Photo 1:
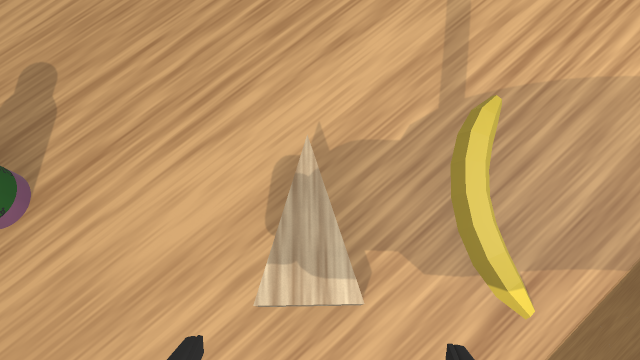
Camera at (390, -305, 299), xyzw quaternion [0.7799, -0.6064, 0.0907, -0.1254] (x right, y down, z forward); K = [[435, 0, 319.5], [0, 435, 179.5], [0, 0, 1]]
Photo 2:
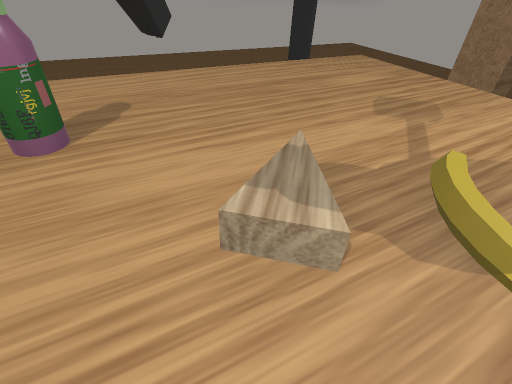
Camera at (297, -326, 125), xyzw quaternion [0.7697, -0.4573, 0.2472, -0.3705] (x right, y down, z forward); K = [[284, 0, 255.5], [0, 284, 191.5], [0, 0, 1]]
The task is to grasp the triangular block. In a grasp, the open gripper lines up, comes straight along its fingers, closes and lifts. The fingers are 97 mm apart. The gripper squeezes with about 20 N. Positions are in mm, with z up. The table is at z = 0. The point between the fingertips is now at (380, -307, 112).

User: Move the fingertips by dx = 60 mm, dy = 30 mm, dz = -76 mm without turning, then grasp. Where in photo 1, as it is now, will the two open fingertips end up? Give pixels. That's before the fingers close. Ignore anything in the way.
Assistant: (222, 224) and (380, 228)

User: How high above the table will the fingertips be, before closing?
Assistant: 37 mm

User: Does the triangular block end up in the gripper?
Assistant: No.

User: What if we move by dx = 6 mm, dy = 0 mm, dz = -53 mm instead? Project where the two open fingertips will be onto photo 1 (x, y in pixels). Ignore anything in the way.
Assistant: (234, 326) and (420, 332)

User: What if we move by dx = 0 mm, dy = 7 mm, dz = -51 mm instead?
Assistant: (216, 334) and (405, 340)

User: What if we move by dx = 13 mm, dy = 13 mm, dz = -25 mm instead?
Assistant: (200, 304) and (408, 310)
